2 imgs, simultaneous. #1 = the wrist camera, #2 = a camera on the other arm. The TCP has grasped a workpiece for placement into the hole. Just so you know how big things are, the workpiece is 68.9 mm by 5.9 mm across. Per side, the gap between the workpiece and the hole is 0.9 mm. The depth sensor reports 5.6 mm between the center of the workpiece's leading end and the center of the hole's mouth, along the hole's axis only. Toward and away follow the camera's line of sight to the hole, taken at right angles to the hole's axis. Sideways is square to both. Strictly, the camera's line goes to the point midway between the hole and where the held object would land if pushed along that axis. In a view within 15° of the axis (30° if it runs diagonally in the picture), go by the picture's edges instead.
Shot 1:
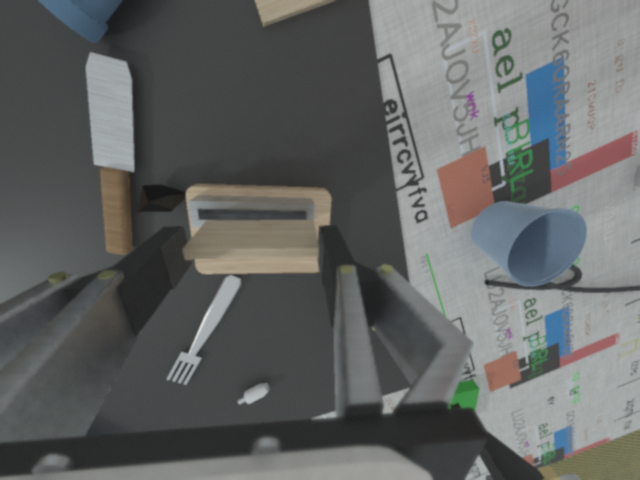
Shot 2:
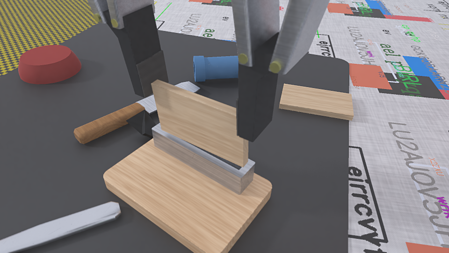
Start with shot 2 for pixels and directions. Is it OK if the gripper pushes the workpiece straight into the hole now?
Not yet. Tilt the workpiece's tail end 4° right, pivoting on its leading end. Twist it 2° clockwise, as seen from its tail end. Shift the workpiece 1 mm left and 7 mm away from the camera. Then push it straight in.
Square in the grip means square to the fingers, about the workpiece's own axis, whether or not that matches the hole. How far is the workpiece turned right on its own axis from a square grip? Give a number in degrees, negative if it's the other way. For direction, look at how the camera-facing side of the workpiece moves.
0
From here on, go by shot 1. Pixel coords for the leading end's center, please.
(261, 224)
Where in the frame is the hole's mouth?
(254, 215)
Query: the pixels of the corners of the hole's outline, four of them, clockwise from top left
(197, 208), (307, 210), (306, 221), (198, 220)
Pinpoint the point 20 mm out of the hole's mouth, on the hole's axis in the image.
(250, 225)
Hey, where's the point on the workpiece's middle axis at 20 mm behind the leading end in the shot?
(257, 237)
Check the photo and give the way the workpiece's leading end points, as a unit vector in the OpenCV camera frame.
[-0.09, -0.44, 0.89]
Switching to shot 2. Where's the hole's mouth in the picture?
(200, 144)
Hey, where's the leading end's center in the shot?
(202, 144)
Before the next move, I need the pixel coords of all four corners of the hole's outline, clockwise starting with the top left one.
(160, 127), (167, 123), (245, 163), (238, 170)
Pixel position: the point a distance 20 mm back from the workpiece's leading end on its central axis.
(199, 122)
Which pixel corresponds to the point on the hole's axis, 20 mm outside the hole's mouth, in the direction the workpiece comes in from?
(199, 122)
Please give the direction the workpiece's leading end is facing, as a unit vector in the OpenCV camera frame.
[0.04, 0.76, 0.65]
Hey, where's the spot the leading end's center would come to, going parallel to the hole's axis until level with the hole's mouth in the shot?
(202, 151)
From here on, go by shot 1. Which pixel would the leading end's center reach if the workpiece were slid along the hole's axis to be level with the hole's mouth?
(262, 221)
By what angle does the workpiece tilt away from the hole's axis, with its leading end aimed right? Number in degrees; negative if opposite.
1
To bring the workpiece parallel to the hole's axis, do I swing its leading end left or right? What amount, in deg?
Left, 1°
